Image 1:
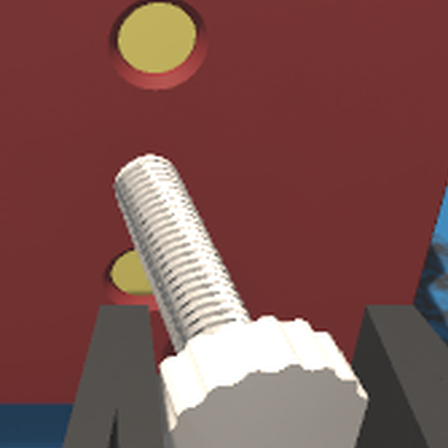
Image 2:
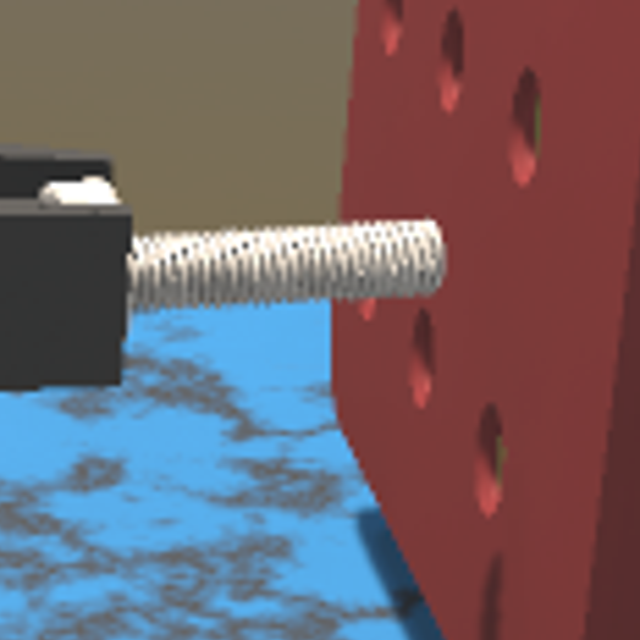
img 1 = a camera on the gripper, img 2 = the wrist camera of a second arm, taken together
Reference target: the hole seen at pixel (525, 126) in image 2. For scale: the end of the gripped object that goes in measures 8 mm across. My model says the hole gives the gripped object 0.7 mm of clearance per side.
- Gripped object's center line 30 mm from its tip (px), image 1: (225, 361)
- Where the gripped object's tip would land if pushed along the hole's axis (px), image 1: (141, 149)
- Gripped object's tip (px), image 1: (145, 181)
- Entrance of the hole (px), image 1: (158, 44)
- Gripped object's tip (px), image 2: (430, 257)

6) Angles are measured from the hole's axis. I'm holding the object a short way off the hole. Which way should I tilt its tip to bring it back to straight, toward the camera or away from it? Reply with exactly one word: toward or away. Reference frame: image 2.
toward

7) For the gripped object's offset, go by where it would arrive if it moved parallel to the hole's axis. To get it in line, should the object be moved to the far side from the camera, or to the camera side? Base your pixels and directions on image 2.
To the camera side, 4.7 mm.

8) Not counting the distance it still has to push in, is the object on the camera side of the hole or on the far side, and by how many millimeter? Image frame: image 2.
On the far side, 4.7 mm.

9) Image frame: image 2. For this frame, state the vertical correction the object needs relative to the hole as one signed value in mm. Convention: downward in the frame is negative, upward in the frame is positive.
+13.6 mm

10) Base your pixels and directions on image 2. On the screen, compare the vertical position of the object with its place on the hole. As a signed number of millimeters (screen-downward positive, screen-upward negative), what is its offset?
+13.6 mm
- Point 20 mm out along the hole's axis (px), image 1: (174, 124)
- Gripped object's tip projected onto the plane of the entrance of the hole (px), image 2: (507, 259)
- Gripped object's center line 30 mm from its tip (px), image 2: (147, 273)

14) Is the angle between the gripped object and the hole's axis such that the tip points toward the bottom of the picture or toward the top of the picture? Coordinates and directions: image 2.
Up

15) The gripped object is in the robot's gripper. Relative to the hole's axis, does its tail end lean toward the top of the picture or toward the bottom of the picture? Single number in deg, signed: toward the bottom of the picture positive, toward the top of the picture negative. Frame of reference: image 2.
5

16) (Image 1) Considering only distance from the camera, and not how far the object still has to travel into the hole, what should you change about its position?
Move it closer to the camera

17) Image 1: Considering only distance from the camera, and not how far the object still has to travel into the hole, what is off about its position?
It is too far from the camera
